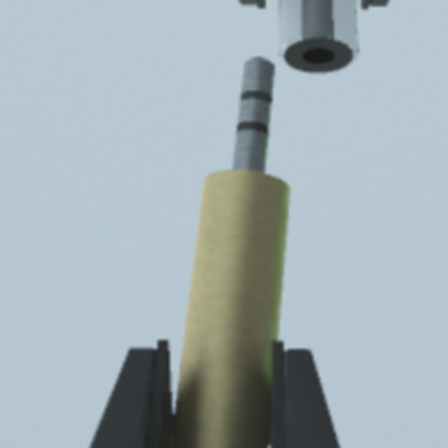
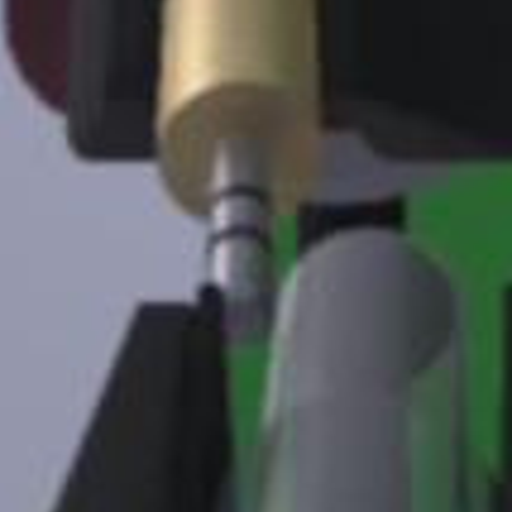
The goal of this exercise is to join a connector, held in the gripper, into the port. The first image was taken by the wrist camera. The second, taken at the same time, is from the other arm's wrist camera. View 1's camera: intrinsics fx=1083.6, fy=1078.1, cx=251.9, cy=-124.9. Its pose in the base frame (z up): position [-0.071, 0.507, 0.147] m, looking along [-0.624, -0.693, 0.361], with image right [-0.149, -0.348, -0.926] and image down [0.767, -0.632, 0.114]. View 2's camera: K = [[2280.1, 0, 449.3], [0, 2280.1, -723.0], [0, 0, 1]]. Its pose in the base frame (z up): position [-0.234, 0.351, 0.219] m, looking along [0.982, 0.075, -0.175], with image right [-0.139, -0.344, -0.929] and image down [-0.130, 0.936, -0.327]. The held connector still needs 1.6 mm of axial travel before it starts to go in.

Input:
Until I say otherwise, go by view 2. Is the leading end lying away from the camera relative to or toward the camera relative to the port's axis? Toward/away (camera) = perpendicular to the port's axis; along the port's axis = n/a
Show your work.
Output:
View 2: leading end at (239, 322), port at (373, 312)
View 1: leading end at (260, 61), port at (318, 55)
Let g be the gap along the axis, d the offset away from view 2's camera, and s the offset to the right in view 2
s ≈ -6.4 mm
In view 2 it looks -0.7 mm out along the axis: 0.52 g - 0.85 d - 0.04 s = -0.7
In view 1 it looks 0.5 mm out along the axis: 0.87 g - 0.5 d - 0.03 s = 0.5
Solving: g = 1.5 mm, d = 2.1 mm
So: away
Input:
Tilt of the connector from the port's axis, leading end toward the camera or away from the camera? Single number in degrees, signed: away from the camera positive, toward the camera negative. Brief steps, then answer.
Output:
Leading end at (239, 322)
20 mm back along its center line: (239, 94)
If it were straight, that would be at (271, 120)
The difference has a component of 24.5 px toward the camera
At about 16.49 px/mm, that's 24.5 / 16.49 = 1.5 mm
Its rear end leans asin(1.5 / 20) = 4° that way, so its leading end points away from the camera
So: 4
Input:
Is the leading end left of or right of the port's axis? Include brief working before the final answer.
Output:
Leading end at (239, 322), port at (373, 312)
Gap along the axis ≈ 1.6 mm
Pushed straight in, it lands at (236, 341)
Its miss has a component of 132.8 px left
Scale that way ≈ 20.83 px/mm
Offset = 132.8 / 20.83 = 6.4 mm
So: left
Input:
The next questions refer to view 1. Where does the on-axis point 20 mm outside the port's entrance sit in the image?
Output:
(324, 229)
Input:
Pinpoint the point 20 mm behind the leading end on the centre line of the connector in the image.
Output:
(240, 243)
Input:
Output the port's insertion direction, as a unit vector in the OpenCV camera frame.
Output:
[0.01, -0.77, 0.64]
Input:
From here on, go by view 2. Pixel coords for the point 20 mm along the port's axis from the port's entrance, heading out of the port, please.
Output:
(385, 109)
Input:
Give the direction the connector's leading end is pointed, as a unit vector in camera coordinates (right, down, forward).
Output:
[0.09, 0.21, -0.97]
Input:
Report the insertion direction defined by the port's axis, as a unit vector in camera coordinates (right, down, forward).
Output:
[0.00, 0.12, -0.99]
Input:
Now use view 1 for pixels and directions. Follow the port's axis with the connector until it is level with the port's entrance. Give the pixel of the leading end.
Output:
(260, 48)
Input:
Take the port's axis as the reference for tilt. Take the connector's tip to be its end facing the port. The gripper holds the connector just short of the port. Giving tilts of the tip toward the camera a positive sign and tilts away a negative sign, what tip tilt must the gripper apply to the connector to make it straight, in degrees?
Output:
-5°
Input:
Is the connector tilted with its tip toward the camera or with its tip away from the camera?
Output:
It's tilted 5° with its tip toward the camera.
